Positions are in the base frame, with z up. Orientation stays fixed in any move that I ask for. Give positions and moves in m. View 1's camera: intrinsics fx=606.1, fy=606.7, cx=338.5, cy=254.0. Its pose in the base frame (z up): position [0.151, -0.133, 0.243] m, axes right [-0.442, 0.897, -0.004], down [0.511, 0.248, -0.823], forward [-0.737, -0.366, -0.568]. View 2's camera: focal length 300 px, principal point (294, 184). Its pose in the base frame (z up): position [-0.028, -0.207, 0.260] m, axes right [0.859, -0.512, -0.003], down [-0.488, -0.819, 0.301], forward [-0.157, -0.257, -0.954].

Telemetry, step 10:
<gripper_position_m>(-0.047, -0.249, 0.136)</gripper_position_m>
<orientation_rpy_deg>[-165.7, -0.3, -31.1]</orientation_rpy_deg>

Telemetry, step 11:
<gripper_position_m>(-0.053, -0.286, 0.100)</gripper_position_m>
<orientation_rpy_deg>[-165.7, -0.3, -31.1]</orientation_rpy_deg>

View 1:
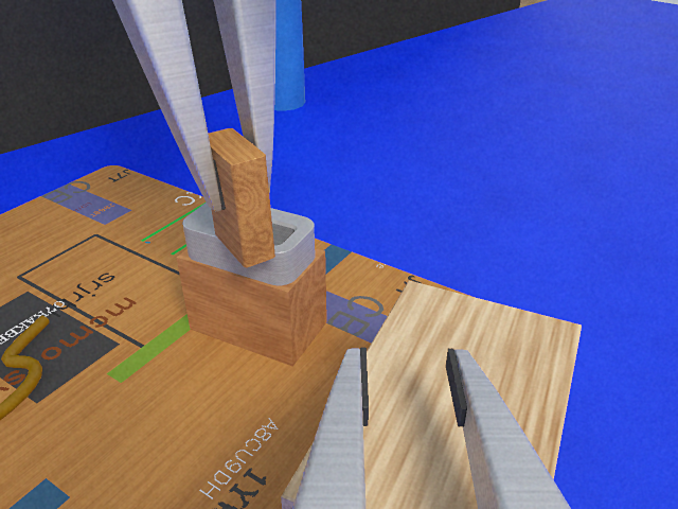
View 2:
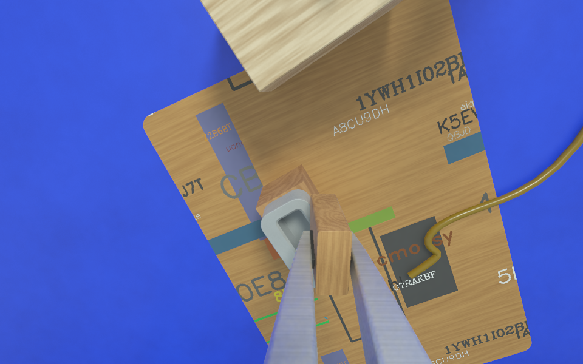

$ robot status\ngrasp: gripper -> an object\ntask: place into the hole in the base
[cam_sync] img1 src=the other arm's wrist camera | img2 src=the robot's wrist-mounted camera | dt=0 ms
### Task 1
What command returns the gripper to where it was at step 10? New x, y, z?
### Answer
(-0.047, -0.249, 0.136)
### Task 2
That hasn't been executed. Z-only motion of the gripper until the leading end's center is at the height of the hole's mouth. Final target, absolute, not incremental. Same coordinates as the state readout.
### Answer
(-0.053, -0.286, 0.098)
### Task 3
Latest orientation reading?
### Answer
[-165.7, -0.3, -31.1]
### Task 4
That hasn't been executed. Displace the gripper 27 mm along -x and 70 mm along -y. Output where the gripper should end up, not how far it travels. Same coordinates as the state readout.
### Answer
(-0.080, -0.356, 0.100)
